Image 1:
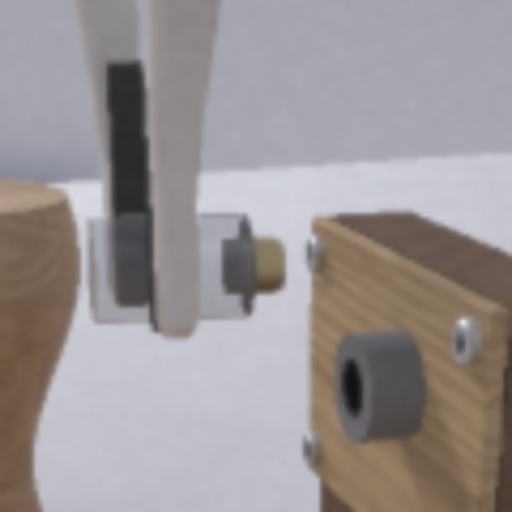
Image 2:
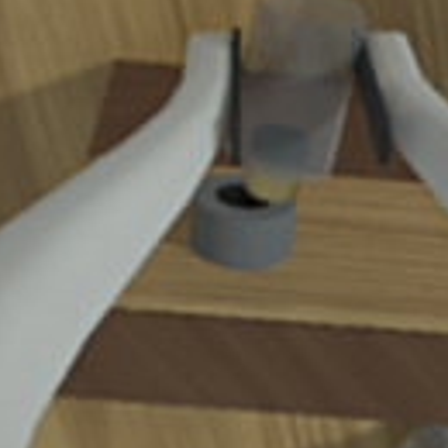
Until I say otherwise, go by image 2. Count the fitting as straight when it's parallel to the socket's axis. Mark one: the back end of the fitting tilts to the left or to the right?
right
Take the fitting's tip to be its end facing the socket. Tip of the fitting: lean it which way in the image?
Right
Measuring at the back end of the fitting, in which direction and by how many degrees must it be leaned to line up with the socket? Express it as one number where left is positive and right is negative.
+6°
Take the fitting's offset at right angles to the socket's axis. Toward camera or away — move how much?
18 mm away from the camera.
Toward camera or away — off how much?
18 mm toward the camera.
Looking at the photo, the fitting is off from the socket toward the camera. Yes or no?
Yes
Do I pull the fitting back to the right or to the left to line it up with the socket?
left
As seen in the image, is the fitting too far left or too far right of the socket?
Too far right
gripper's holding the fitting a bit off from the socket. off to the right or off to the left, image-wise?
to the right
